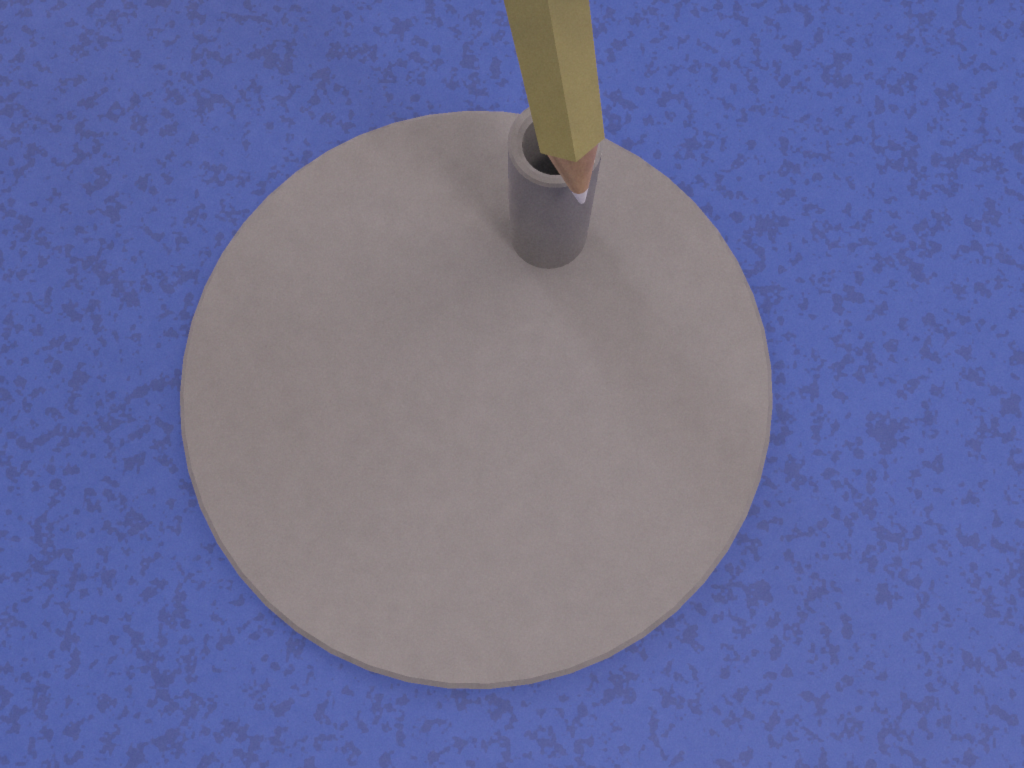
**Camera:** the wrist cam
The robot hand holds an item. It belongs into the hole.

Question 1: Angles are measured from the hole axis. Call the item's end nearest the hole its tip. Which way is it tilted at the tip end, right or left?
right
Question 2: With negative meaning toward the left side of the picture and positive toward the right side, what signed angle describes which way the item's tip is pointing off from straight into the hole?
+8.3°
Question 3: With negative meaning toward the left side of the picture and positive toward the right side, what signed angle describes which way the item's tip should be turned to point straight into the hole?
-8.3°
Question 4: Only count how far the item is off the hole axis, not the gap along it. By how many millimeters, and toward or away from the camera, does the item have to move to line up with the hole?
9.0 mm away from the camera.
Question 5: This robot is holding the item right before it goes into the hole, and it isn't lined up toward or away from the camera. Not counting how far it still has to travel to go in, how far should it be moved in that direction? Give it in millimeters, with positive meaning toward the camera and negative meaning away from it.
-9.0 mm
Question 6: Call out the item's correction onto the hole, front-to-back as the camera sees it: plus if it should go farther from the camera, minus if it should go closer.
+9.0 mm
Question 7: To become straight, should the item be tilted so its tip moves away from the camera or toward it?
It should be tilted so its tip moves away from the camera.
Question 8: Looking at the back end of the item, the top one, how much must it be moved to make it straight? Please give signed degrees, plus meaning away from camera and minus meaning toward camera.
-2.1°
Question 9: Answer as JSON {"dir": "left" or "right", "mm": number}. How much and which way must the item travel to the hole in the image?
{"dir": "left", "mm": 4.4}
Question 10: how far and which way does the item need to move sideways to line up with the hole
4.4 mm left
